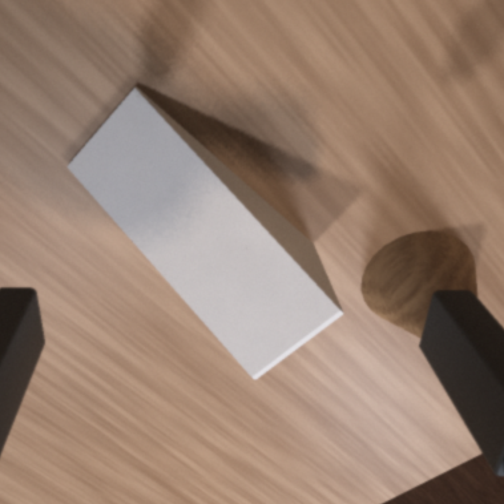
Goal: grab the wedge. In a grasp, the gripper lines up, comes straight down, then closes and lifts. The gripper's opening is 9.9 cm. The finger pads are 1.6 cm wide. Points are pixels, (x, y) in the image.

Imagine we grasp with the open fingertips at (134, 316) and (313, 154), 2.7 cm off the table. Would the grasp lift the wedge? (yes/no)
yes
